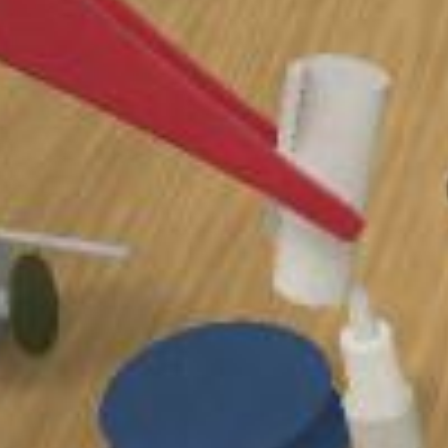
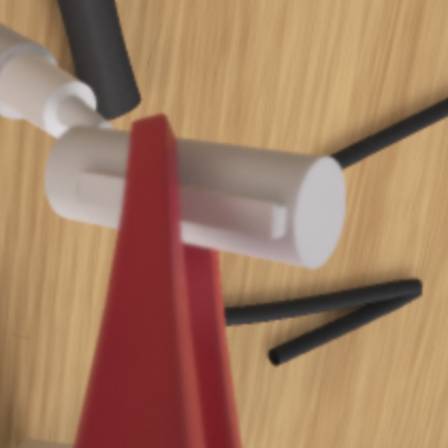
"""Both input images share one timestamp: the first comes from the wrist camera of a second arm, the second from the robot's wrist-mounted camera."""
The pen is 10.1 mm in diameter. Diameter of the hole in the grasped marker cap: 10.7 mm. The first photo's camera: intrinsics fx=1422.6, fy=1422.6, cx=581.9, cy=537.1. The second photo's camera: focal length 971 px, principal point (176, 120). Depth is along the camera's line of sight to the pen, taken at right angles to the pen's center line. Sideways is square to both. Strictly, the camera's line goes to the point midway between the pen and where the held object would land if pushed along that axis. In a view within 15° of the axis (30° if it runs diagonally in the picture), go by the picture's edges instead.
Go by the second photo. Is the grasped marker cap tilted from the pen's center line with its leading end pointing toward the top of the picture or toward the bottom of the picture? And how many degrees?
down, 19 degrees
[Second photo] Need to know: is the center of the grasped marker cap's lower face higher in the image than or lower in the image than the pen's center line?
lower
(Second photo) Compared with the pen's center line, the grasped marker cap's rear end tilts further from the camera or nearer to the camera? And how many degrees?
further, 8 degrees
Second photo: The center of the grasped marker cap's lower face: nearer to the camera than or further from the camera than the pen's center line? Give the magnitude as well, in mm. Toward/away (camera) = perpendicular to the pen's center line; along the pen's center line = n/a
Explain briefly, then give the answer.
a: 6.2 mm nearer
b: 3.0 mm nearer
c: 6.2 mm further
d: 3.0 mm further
The second photo: leading end at (75, 171), pen at (104, 132)
The first photo: leading end at (311, 289), pen at (356, 291)
Let g be the gap along the axis, d the offset away from the second photo's camera, and s the offset downward in the second photo
s ≈ 6.9 mm
In the second photo it looks -0.4 mm out along the axis: 0.64 g + 0.77 d - 0.03 s = -0.4
In the first photo it looks 1.7 mm out along the axis: 0.82 g - 0.45 d - 0.35 s = 1.7
Solving: g = 3.4 mm, d = -3.0 mm
Answer: b
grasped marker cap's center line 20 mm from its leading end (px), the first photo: (330, 179)
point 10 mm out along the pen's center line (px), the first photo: (346, 242)
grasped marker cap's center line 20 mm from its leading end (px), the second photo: (194, 191)
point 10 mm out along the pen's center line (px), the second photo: (143, 157)
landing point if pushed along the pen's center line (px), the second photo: (63, 162)
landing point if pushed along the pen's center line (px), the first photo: (315, 305)
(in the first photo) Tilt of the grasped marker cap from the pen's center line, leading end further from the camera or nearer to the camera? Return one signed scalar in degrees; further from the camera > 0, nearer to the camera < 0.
-6
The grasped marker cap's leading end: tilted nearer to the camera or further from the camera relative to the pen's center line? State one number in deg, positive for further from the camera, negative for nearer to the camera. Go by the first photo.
-6
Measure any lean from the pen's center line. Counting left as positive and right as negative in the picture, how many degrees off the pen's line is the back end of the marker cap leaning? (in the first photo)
-20°
